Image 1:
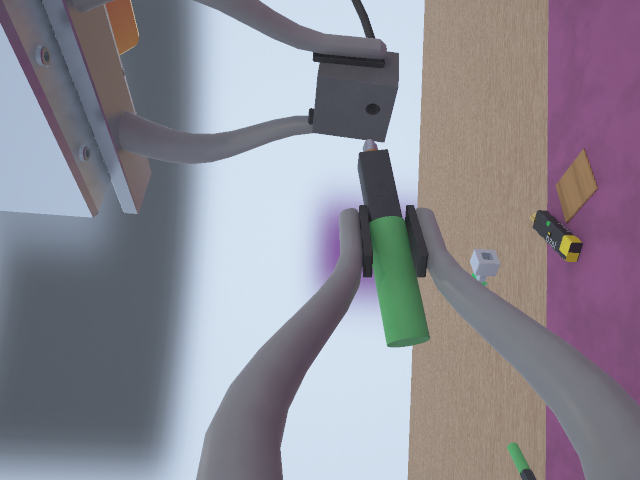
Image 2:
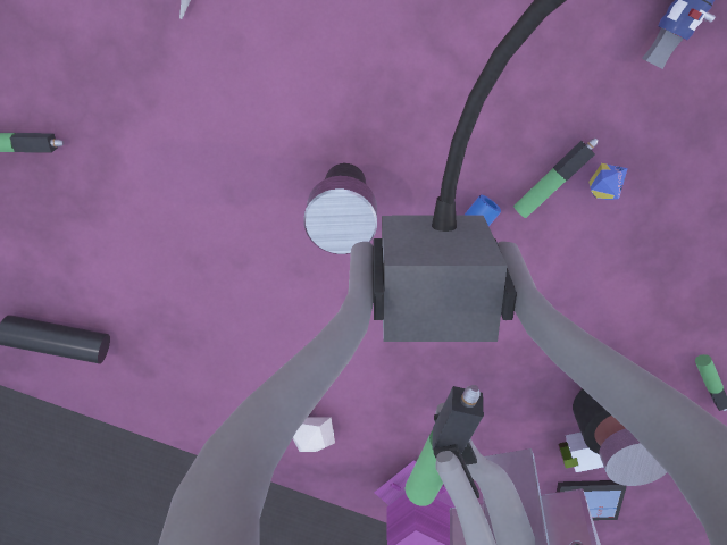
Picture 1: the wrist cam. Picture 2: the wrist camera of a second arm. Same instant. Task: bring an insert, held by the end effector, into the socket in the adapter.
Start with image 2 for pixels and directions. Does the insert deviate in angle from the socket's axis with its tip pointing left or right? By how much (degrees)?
right, 13.5 deg
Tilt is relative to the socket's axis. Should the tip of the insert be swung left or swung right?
It should be swung left.
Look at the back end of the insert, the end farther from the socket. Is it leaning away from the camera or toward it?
Away
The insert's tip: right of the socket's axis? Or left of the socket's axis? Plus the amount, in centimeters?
right, 1.0 cm
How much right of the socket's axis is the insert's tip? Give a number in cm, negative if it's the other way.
1.0
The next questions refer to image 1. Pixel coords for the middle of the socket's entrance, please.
(372, 109)
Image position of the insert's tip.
(368, 141)
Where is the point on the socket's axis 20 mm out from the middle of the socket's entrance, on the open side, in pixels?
(369, 156)
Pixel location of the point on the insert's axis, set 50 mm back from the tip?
(407, 337)
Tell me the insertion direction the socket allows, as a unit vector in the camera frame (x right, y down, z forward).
[0.10, -0.80, 0.59]
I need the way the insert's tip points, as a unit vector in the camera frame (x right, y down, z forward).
[-0.13, -0.91, 0.40]
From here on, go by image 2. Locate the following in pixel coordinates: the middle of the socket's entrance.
(439, 295)
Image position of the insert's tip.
(474, 388)
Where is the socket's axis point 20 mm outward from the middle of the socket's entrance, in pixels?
(434, 369)
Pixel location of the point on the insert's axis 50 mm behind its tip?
(421, 488)
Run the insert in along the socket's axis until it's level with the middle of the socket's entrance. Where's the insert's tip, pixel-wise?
(484, 299)
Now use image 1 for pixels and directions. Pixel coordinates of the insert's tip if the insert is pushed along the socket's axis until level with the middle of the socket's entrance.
(372, 82)
